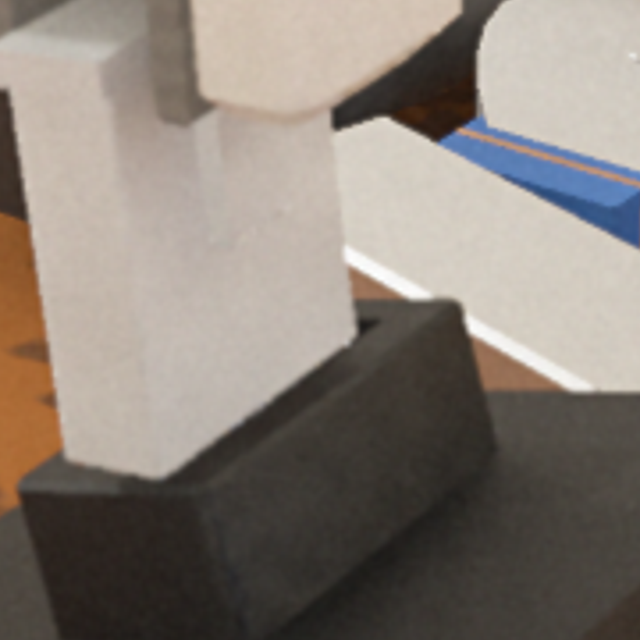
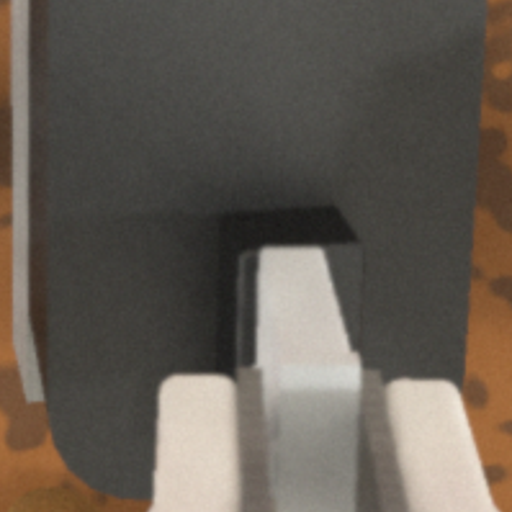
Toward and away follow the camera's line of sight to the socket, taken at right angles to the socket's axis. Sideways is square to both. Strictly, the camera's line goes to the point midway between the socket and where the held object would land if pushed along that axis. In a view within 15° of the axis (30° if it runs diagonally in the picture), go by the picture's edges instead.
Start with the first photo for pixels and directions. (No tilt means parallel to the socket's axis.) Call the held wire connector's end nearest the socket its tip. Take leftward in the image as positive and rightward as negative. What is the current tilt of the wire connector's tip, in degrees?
7°
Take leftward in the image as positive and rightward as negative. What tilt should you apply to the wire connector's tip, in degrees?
-7°
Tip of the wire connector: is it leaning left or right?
Left.
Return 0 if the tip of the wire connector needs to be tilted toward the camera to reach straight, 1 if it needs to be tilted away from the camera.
0
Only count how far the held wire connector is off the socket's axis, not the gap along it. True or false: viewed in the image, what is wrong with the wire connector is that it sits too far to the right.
False
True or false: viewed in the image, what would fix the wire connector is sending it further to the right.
True
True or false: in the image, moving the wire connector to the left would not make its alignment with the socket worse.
False
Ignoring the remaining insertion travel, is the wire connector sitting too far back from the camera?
No.
